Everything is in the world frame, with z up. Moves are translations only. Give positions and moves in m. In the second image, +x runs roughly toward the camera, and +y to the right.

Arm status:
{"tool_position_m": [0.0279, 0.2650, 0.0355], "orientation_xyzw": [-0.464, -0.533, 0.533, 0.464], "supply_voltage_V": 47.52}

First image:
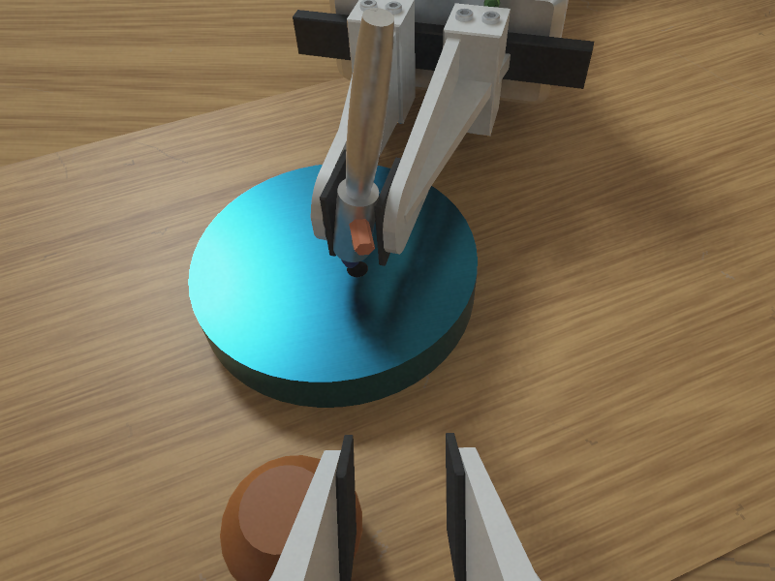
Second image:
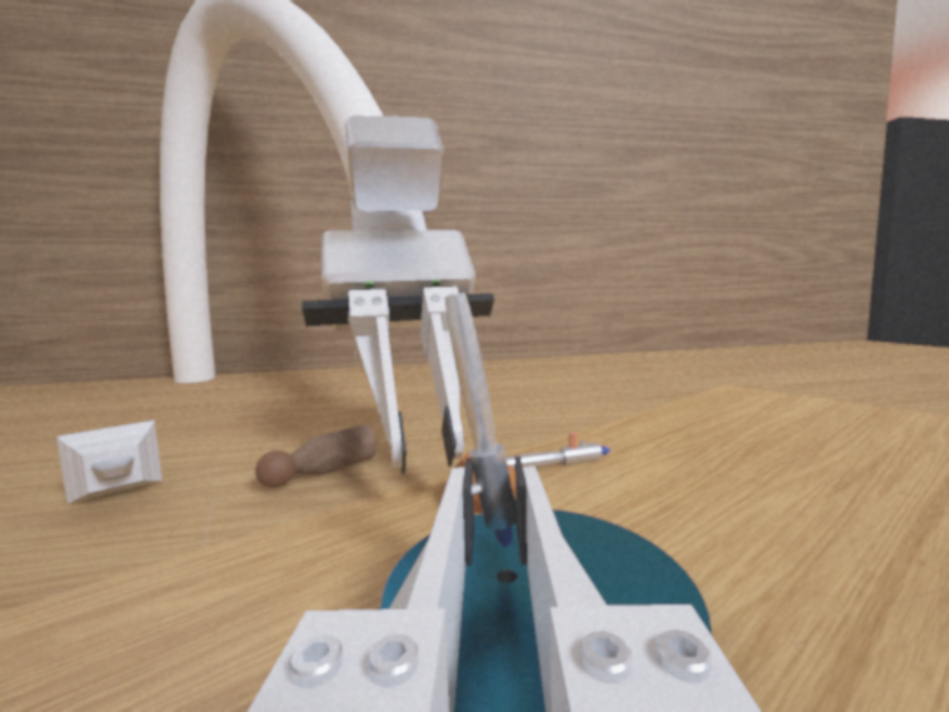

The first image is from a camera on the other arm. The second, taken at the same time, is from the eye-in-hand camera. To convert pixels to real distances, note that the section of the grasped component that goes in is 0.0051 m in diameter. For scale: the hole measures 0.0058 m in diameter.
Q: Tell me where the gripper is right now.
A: [0.0279, 0.2650, 0.0355]
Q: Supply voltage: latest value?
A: 47.52 V
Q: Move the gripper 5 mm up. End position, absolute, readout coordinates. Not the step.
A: [0.0279, 0.2650, 0.0405]
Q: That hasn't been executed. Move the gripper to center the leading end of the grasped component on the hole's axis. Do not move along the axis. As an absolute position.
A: [0.0322, 0.2654, 0.0355]
